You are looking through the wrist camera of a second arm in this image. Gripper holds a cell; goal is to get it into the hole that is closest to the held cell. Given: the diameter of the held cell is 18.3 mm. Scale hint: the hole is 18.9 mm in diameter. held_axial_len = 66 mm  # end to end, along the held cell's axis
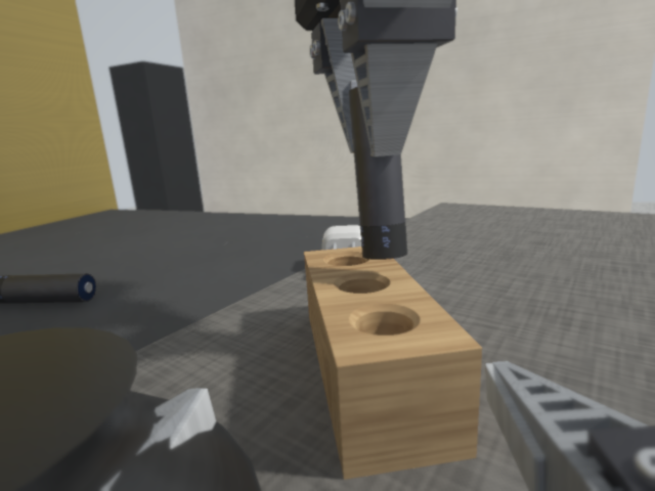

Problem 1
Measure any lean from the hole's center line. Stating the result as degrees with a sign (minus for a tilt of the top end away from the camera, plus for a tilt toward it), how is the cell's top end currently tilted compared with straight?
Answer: -8°
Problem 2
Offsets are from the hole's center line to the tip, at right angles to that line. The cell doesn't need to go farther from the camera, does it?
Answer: No, it doesn't.
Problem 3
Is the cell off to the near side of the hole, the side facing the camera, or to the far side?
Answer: far
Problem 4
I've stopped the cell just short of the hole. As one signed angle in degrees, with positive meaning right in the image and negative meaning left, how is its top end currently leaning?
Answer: -3°
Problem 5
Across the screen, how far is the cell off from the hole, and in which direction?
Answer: 9.6 mm to the right
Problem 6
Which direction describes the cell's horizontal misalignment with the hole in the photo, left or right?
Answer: Right
